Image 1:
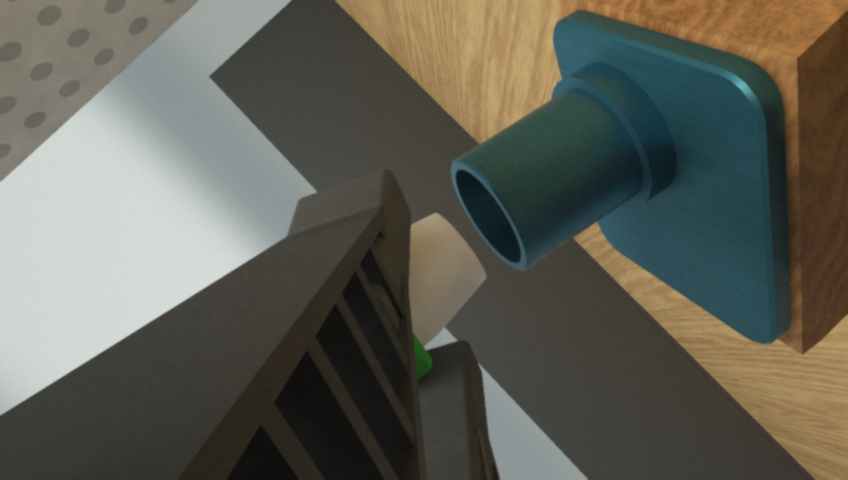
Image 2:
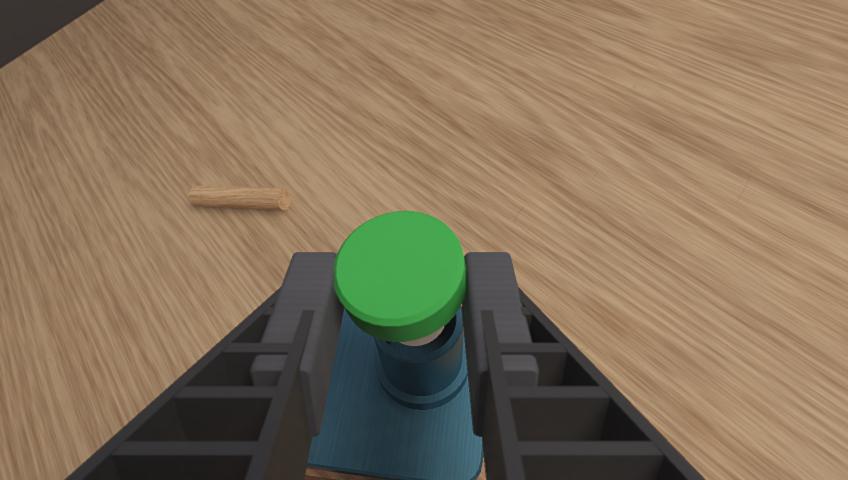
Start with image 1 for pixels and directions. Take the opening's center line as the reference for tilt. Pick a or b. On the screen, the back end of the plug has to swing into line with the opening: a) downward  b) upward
b
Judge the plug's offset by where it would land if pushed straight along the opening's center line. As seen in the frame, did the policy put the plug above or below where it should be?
Below
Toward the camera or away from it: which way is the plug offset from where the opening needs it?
Toward
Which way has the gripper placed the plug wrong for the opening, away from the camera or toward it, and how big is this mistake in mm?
Toward the camera, 3 mm.
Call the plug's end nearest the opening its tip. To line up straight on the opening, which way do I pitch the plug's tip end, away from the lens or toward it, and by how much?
Away from the lens, 3°
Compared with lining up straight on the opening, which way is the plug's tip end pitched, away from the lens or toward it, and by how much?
Toward the lens, 3°
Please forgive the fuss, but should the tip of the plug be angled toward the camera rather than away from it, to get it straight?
No
